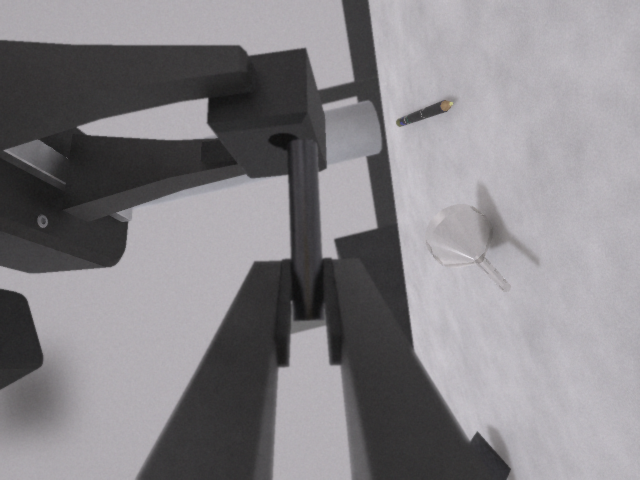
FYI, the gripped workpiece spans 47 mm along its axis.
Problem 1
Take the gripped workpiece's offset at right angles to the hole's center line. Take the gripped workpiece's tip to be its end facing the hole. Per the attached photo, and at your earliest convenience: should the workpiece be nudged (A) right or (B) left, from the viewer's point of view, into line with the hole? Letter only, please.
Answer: B
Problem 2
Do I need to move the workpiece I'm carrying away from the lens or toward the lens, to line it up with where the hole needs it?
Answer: I need to move it away from the lens.
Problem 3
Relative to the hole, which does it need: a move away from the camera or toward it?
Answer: away
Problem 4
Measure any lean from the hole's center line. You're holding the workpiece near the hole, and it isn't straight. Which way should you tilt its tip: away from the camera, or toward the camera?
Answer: away
